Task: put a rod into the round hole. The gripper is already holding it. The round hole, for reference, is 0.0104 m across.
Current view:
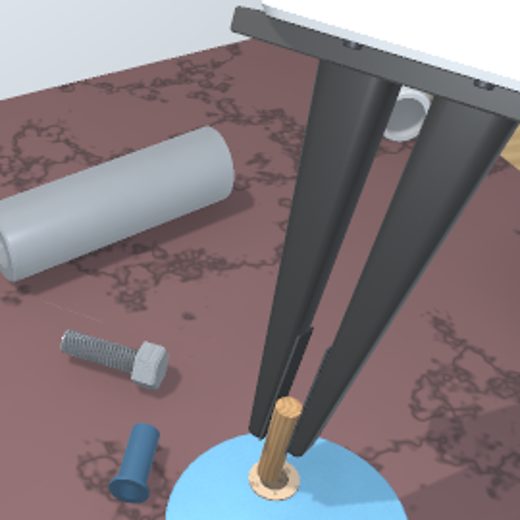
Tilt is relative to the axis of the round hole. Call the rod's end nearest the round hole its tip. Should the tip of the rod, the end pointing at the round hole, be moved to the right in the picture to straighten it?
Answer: Yes
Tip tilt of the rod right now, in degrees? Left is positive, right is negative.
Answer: +3°
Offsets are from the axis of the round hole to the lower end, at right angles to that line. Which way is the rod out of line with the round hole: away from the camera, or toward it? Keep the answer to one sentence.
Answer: It is out of line away from the camera.
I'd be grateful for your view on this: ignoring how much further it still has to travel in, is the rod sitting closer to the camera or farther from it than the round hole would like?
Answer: farther
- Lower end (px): (268,471)
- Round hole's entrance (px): (274,478)
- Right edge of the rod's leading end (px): (280,474)
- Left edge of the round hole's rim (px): (260,475)
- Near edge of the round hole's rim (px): (271,489)
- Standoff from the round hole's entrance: 1.4 mm
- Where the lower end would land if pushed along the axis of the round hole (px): (268,474)
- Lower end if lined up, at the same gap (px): (274,476)
